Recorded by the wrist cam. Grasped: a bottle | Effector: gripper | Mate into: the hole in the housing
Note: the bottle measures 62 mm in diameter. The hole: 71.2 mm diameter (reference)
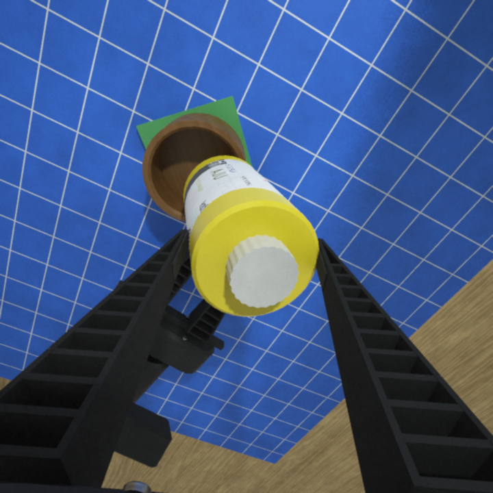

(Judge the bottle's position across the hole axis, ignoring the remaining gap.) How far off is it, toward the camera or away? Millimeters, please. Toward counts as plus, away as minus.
-6 mm
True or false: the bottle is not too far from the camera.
False
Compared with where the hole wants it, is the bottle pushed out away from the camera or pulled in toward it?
Pushed out
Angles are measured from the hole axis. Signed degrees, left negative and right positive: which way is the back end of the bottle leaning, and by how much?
+8.8°
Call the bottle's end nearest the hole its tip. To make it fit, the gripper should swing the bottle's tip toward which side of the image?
Right
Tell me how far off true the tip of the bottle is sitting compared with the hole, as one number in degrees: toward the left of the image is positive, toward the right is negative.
8.8°
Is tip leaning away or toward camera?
away
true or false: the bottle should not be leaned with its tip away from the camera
true
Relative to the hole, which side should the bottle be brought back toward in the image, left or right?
Left
